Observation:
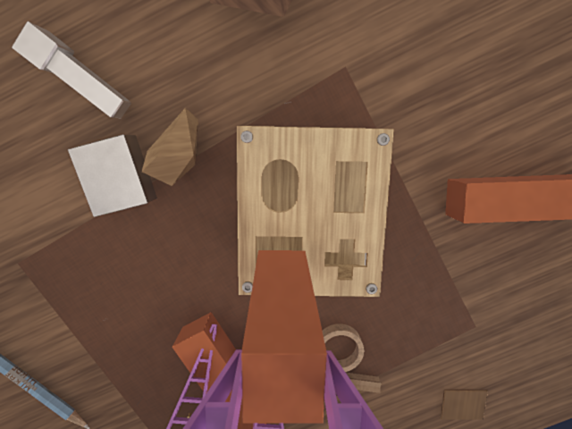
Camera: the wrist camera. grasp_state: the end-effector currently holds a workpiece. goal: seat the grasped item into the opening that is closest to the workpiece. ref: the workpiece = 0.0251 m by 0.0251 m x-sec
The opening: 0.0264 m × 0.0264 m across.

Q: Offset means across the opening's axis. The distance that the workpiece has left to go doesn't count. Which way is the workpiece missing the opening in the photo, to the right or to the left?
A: It's missing it to the right.
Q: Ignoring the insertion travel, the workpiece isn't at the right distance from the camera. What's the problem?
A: It's too far from the camera.
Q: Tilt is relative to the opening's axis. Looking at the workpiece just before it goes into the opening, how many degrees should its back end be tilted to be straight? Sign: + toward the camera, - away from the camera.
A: +2°
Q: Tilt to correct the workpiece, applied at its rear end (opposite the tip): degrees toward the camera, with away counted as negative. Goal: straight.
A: 2°
